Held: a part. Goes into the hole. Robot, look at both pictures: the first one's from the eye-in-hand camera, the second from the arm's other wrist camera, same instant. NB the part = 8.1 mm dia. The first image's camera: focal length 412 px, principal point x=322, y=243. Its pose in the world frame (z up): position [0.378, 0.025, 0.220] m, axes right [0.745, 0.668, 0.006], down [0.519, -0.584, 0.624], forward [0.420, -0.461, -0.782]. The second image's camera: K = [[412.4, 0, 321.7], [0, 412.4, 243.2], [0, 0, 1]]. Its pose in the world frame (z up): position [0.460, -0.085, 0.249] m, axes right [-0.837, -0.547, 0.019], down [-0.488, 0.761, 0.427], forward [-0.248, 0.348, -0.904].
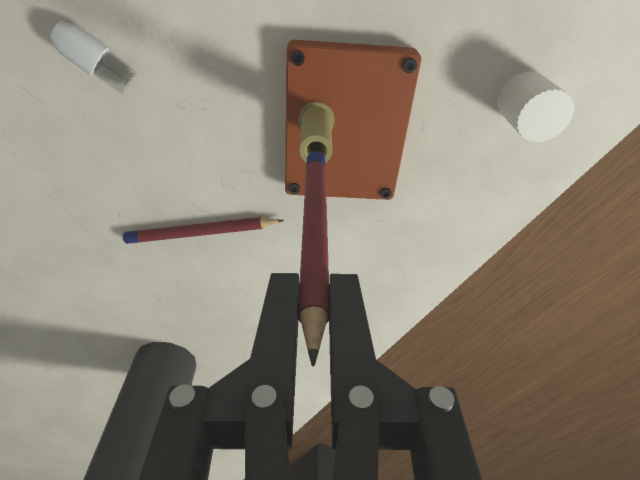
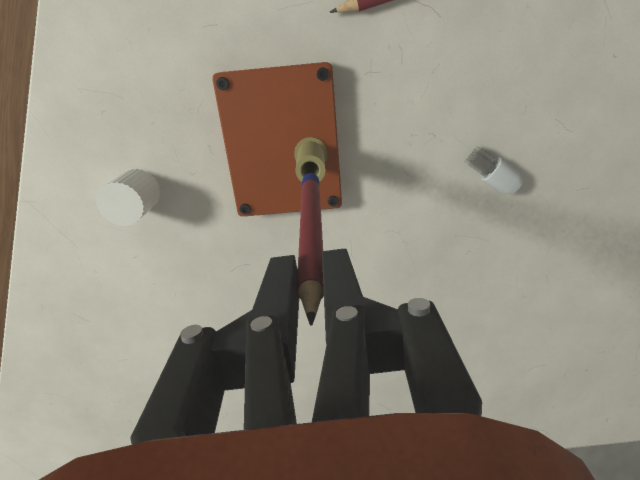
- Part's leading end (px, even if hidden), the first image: x=316, y=159
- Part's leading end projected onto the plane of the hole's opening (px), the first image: x=316, y=147
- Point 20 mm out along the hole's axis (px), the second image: x=310, y=182
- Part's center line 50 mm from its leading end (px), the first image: x=315, y=223
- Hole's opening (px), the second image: x=310, y=170
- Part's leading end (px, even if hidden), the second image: x=310, y=180
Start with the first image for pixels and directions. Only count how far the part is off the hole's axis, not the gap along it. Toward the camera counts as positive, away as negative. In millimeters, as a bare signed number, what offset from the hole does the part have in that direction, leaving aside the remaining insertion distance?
1.8
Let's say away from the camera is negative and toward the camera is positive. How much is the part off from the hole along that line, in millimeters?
+1.8 mm
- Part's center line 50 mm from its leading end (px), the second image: x=310, y=225
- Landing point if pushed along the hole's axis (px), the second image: x=310, y=173
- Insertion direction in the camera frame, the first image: [-0.01, -0.62, 0.78]
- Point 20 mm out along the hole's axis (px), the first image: x=315, y=172
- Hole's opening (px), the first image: x=316, y=150
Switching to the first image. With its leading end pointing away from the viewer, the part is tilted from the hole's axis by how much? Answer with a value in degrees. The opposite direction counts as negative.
3
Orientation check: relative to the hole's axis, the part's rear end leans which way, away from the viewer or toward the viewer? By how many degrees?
Toward, 3°
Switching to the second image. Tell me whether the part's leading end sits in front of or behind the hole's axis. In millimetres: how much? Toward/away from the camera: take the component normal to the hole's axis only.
Behind, 1.8 mm
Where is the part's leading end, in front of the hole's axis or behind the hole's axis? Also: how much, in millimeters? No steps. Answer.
Behind, 1.8 mm
